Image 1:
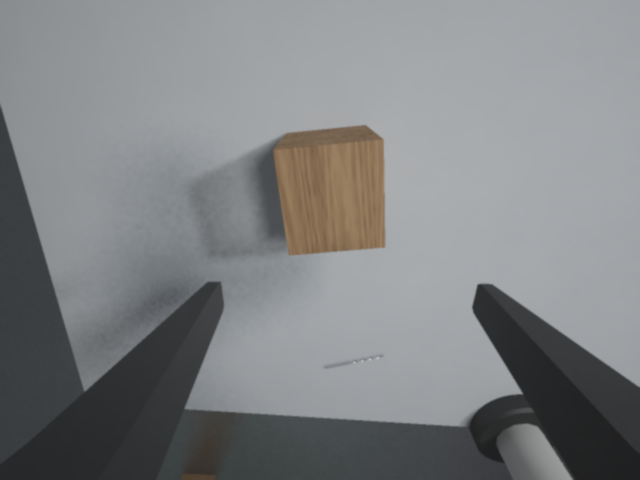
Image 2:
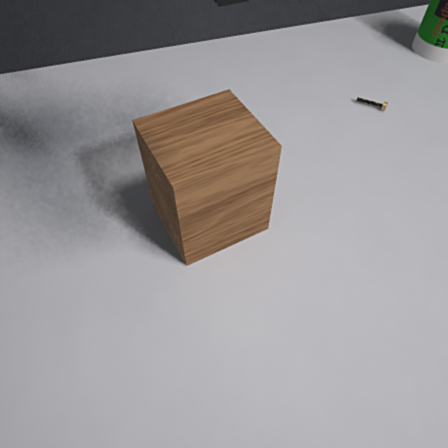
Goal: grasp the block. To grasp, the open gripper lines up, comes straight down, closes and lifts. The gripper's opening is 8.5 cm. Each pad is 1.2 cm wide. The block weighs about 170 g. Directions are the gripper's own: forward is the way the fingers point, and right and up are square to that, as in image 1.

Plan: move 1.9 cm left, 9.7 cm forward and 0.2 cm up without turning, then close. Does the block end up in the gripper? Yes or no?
No

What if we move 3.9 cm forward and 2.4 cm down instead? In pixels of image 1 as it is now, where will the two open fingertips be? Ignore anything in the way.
(250, 289) and (429, 291)

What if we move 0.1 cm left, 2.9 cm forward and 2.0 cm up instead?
(235, 208) and (452, 210)

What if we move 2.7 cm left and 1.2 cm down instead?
(150, 320) and (392, 322)

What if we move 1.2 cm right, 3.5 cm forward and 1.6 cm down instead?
(275, 281) and (462, 282)

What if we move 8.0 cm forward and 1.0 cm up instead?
(260, 195) and (416, 196)

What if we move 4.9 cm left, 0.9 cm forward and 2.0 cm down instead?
(109, 322) and (328, 324)

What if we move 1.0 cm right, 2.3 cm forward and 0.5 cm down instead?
(264, 271) and (473, 273)

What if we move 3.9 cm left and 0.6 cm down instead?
(112, 306) and (358, 309)
